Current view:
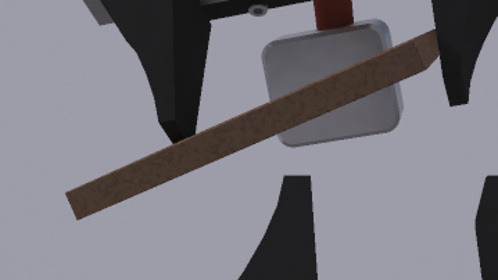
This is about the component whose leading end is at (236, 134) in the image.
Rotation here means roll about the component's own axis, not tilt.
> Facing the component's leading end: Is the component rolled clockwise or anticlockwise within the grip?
Anticlockwise
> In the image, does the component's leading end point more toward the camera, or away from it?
Toward
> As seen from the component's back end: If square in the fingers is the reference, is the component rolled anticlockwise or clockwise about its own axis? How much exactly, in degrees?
Clockwise, 14 degrees
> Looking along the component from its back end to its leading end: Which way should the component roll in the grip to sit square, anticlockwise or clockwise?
Anticlockwise
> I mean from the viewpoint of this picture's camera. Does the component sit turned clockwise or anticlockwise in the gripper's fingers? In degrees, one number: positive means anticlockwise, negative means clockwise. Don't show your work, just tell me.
+14
